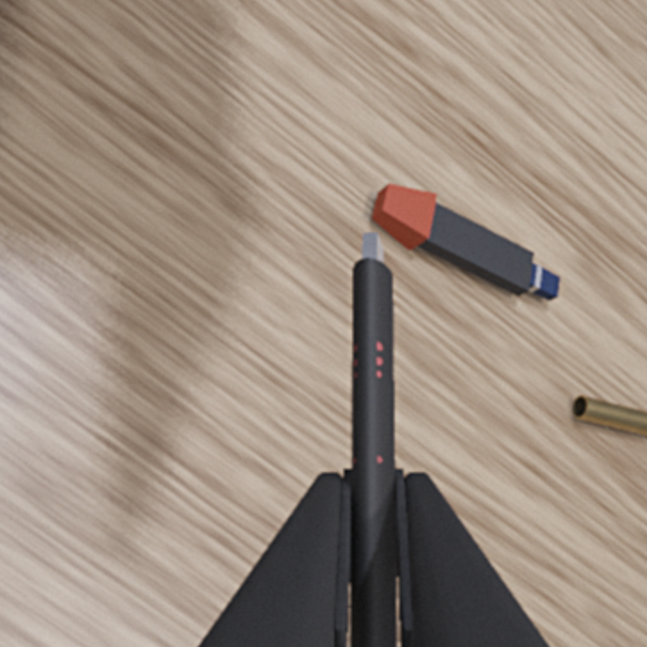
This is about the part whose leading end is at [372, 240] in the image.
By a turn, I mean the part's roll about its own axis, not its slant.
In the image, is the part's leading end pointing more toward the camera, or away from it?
away
